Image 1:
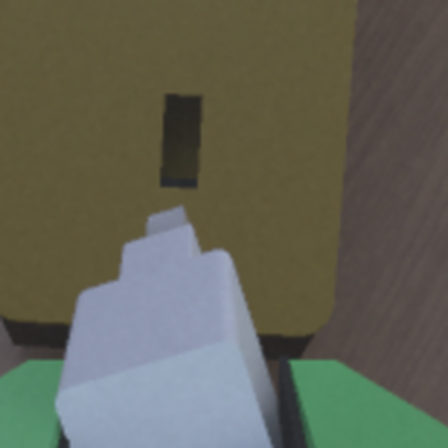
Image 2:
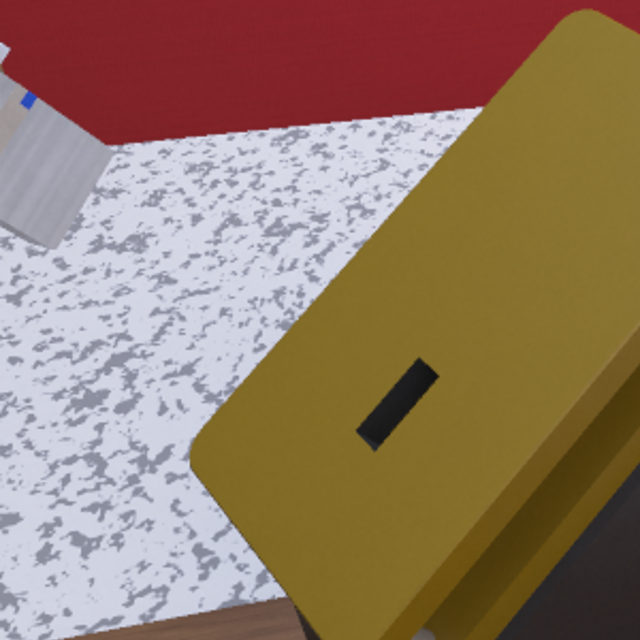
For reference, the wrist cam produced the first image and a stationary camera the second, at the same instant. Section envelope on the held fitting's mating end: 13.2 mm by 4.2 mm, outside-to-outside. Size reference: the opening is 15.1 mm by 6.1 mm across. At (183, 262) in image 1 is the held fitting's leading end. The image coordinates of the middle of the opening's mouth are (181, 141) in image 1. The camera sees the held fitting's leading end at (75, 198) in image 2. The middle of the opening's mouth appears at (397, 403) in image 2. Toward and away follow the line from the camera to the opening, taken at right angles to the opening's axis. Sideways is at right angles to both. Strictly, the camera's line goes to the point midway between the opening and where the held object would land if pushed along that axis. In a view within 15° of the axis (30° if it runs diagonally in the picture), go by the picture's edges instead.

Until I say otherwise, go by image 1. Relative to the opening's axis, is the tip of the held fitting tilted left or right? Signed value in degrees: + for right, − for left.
0
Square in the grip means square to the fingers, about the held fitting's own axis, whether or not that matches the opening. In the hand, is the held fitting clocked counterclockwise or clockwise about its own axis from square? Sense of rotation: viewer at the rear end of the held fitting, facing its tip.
Counterclockwise
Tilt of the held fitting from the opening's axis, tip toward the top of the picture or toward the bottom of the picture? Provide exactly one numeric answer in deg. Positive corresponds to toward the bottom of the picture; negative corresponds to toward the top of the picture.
0
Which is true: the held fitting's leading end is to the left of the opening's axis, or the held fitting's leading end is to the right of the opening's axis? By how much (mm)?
0.4 mm right
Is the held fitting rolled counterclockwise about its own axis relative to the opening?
Yes
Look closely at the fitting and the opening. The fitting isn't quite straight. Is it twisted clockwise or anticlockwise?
anticlockwise
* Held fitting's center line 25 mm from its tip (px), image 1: (182, 336)
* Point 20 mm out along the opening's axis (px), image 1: (180, 171)
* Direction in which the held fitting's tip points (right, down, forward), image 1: [0.00, -0.19, 0.98]
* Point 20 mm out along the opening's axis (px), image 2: (317, 352)
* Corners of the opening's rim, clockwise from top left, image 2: (419, 356), (439, 376), (375, 452), (355, 430)
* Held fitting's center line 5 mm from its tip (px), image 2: (40, 176)
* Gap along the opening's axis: 64.9 mm
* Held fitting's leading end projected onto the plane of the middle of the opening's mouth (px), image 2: (398, 404)
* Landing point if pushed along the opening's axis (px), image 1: (183, 141)
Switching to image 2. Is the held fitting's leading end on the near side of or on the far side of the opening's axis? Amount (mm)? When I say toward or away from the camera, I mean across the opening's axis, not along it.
0.4 mm to the near side
